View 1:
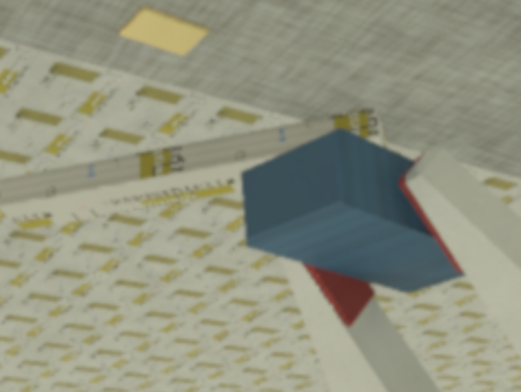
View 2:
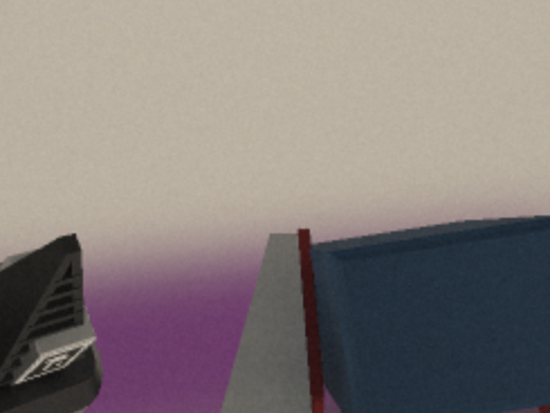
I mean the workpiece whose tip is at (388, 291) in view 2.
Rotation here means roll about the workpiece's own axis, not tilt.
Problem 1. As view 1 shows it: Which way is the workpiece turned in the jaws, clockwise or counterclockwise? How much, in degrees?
Clockwise, 8 deg

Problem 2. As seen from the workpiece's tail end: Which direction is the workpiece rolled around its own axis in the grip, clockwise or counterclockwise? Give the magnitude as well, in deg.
Counterclockwise, 8 deg

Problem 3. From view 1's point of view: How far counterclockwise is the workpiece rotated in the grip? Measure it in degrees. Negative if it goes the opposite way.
-8
